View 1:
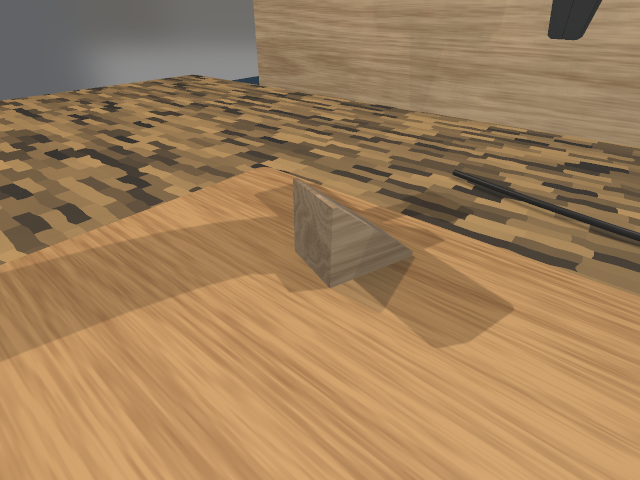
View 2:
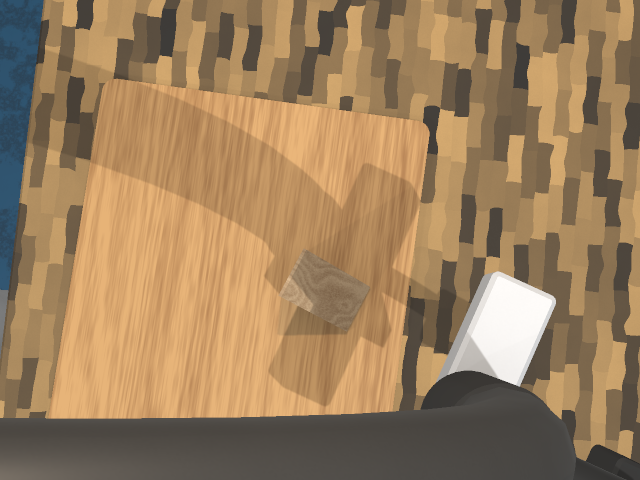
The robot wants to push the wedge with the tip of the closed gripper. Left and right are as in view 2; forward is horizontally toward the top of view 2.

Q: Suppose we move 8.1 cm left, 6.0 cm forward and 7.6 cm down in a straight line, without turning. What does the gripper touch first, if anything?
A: The wedge
